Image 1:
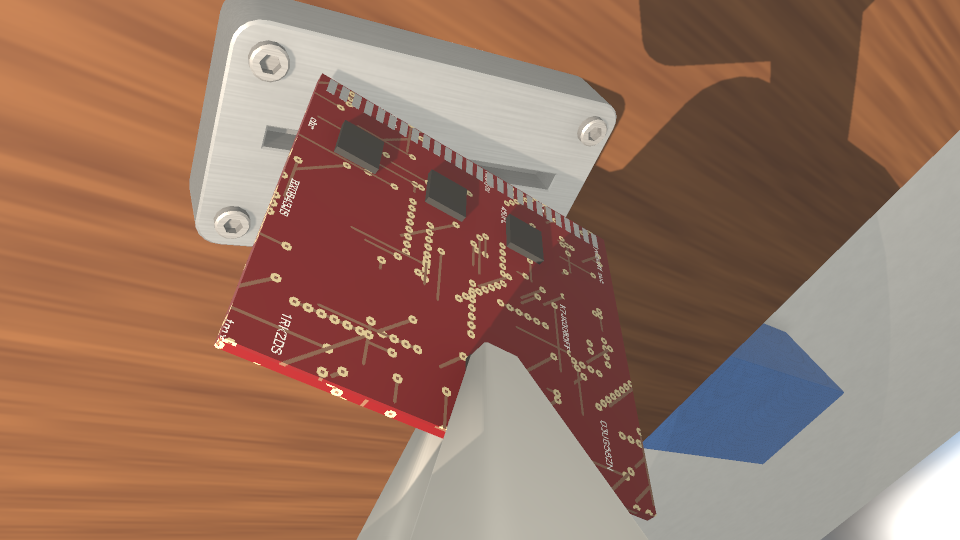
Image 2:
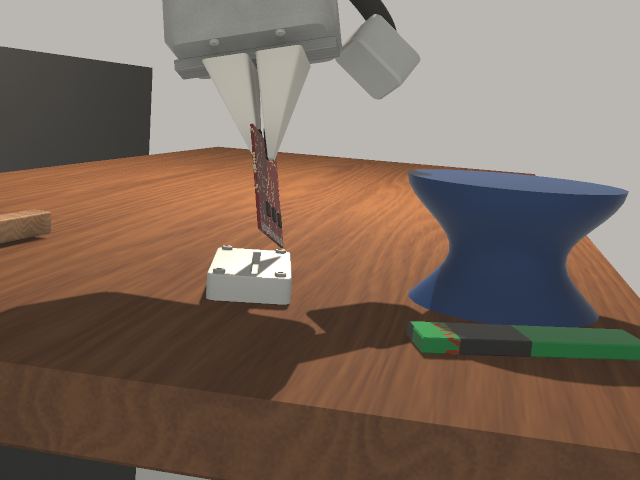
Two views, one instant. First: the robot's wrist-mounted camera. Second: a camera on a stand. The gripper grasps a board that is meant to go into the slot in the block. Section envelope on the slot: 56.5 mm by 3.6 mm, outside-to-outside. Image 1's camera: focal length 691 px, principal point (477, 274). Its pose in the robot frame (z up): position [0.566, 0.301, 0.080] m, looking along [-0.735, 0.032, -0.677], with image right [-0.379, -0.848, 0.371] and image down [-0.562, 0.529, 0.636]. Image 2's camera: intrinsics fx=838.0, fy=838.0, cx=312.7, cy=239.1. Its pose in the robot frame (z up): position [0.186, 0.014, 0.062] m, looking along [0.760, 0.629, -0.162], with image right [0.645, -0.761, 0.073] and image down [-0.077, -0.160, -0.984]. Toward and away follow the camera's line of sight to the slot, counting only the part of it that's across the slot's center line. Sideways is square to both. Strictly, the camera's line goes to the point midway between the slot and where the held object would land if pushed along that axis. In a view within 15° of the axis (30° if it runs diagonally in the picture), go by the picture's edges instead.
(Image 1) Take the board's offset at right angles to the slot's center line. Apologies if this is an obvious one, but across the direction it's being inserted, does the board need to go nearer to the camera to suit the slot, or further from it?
further
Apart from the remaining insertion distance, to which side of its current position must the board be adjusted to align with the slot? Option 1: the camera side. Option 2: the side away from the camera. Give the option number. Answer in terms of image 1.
2
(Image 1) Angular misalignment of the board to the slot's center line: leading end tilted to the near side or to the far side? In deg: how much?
far side, 11 degrees
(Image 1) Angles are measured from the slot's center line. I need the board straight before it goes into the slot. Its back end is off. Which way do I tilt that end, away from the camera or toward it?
Away from the camera.
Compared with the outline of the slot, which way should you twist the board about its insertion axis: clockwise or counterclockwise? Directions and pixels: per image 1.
Twist it counterclockwise.
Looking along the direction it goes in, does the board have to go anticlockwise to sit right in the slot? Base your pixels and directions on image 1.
Yes
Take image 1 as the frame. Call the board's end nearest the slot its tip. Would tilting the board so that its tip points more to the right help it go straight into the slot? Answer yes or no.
no
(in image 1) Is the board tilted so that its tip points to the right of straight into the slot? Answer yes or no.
yes
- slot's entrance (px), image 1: (426, 162)
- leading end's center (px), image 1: (473, 166)
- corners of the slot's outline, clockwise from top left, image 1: (268, 127), (556, 175), (548, 190), (263, 147)
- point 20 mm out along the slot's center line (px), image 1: (466, 229)
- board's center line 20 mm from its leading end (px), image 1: (470, 246)
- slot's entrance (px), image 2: (255, 262)
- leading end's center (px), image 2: (271, 238)
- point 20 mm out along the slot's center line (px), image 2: (258, 223)
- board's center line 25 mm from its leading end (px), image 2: (267, 191)
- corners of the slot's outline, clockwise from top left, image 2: (253, 251), (260, 252), (257, 273), (250, 273)
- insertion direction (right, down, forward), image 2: [-0.07, 0.98, 0.16]
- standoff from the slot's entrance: 12.6 mm
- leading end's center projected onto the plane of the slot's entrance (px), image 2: (269, 263)
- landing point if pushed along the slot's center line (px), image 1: (446, 128)
